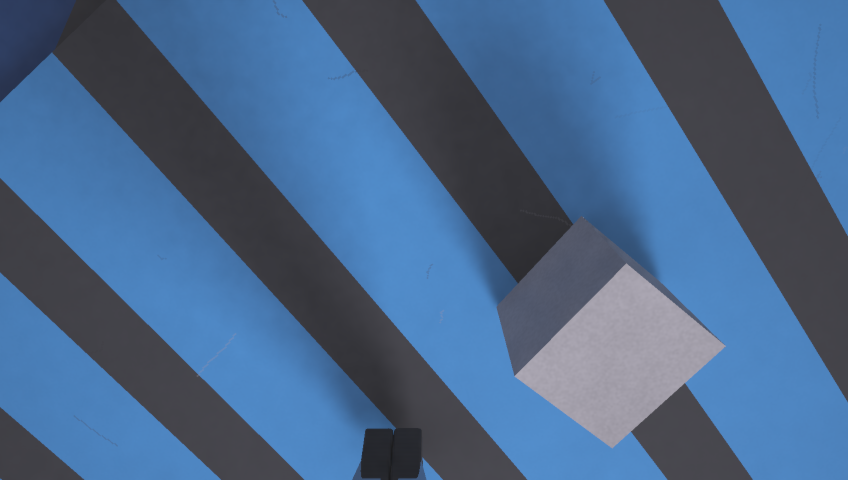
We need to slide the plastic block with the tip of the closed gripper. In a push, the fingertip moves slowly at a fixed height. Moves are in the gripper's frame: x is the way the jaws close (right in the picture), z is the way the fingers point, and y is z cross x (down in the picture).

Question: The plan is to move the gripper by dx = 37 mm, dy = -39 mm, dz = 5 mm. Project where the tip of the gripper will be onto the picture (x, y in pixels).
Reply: (551, 305)

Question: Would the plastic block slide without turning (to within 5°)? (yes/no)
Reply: no
